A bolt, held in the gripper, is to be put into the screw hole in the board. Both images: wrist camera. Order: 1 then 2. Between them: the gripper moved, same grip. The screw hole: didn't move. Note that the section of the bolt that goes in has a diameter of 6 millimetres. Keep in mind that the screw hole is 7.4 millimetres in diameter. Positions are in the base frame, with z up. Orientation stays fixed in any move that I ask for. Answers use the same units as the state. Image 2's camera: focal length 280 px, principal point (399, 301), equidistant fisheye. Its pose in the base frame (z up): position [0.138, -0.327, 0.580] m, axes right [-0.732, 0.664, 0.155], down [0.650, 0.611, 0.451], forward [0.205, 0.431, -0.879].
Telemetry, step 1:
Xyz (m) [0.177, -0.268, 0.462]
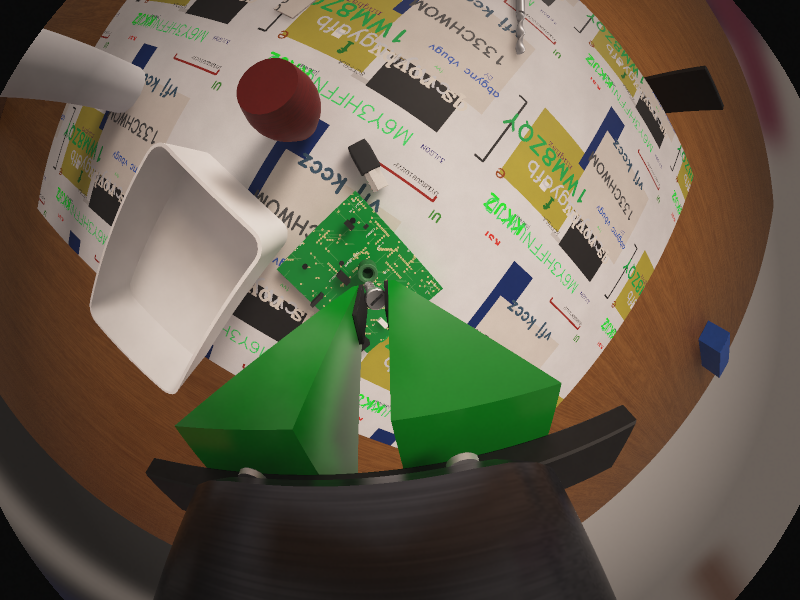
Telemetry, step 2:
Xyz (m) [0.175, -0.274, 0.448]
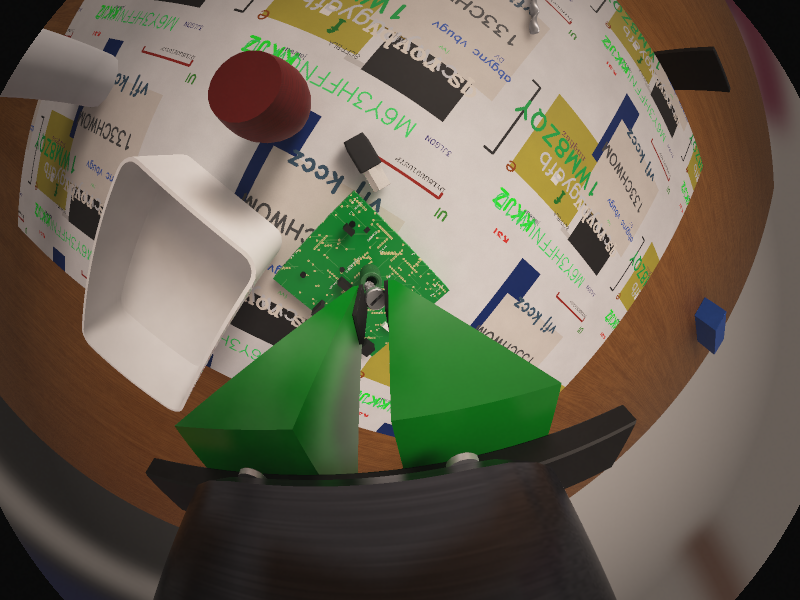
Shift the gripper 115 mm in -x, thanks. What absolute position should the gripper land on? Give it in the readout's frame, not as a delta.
[0.060, -0.274, 0.448]
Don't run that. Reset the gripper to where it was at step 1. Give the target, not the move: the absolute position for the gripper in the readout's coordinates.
[0.177, -0.268, 0.462]
